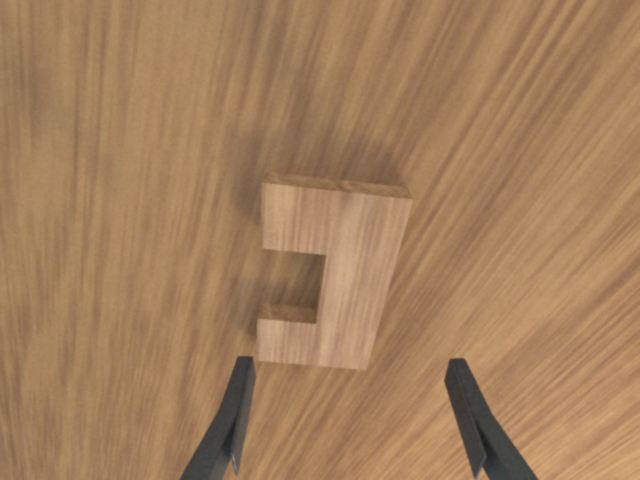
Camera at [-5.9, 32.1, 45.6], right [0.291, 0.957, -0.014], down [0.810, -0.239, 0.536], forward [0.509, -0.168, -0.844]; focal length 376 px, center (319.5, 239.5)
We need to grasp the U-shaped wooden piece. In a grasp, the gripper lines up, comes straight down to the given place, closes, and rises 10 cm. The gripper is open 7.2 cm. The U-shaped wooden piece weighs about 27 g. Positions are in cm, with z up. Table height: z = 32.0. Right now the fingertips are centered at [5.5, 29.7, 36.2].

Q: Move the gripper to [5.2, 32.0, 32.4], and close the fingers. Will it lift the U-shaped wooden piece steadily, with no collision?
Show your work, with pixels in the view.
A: Open fingertips: [312, 283] and [473, 284]
Their height above the table: 0.4 cm
Way in: clear.
The fingers overlap it by 0.7 cm from their tips.
Width at the pads: 2.8 cm
Once gripped, the pads press on it head-on.
Weight: about 27 g
Center of mass: [330, 284], 1.1 cm horizontally from the middle of where it's gripped
The pads can hold that.
Answer: Yes

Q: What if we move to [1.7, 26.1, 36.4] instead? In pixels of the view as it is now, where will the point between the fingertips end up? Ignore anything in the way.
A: [217, 320]

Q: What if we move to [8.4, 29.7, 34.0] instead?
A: [363, 368]

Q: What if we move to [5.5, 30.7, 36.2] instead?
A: [375, 363]

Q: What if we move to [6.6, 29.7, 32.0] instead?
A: [351, 310]
